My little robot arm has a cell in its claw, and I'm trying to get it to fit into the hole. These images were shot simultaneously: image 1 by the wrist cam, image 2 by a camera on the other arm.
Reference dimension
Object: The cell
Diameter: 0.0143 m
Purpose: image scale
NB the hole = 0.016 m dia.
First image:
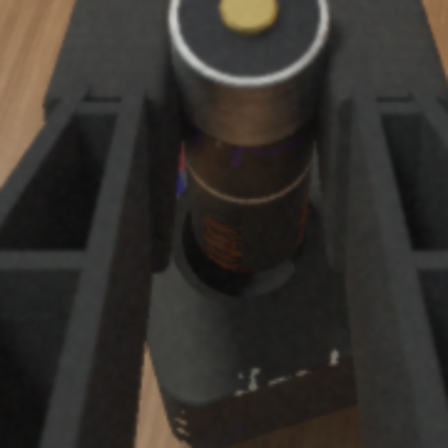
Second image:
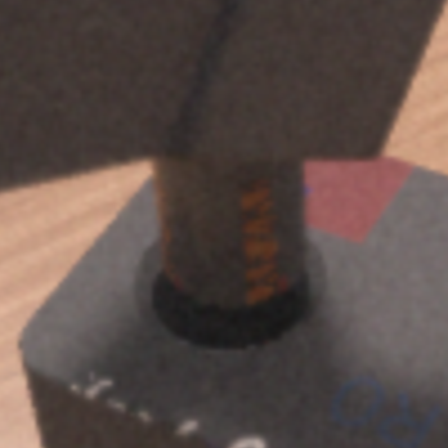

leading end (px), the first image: [248, 218]
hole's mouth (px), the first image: [243, 231]
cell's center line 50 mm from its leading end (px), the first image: [248, 13]
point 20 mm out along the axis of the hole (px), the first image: [243, 169]
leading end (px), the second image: [235, 256]
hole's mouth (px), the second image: [230, 279]
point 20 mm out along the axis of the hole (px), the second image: [215, 126]
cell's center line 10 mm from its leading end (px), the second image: [229, 180]
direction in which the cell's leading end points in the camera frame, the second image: [0.05, 0.66, 0.75]
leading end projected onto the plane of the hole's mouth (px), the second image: [237, 280]
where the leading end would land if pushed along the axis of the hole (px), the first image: [248, 227]
